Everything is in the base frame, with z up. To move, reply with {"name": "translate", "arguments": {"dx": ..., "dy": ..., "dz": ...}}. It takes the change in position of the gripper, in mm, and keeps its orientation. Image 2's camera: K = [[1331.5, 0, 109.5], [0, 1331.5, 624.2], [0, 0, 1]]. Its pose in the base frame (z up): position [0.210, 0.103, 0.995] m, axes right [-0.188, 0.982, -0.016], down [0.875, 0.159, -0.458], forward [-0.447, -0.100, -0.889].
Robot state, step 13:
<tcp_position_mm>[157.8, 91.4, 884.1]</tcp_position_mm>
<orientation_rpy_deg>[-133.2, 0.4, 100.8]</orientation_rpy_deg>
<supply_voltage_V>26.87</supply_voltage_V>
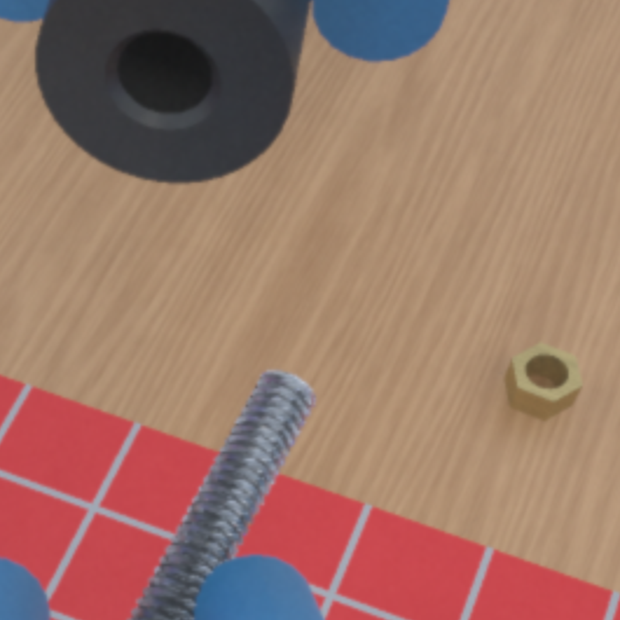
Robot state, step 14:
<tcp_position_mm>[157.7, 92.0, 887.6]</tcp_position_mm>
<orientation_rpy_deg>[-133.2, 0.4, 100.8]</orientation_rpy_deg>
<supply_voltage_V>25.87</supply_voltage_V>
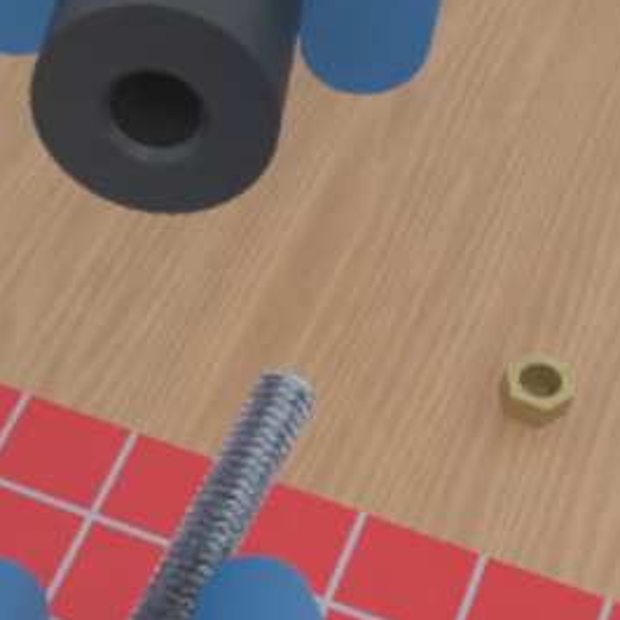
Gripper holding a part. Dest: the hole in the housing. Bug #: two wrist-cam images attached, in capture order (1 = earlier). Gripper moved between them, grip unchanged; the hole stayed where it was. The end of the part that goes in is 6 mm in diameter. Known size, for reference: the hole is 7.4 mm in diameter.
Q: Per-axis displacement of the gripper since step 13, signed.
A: [-0.1, 0.6, 3.5]
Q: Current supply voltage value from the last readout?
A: 25.87 V
